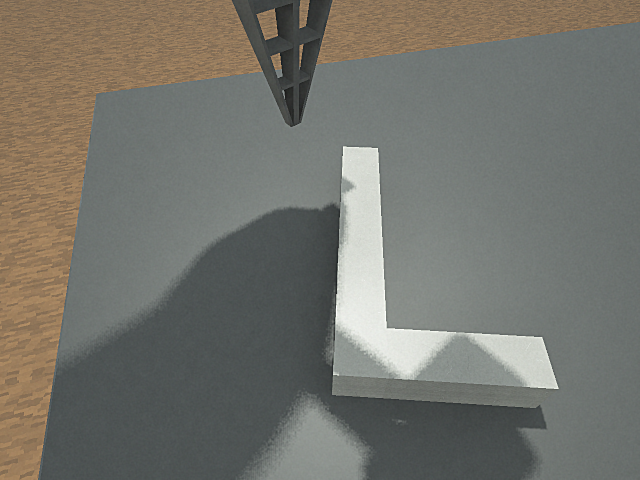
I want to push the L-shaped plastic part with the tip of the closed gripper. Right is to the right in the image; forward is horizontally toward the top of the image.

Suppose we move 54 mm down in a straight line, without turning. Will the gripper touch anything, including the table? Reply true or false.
false
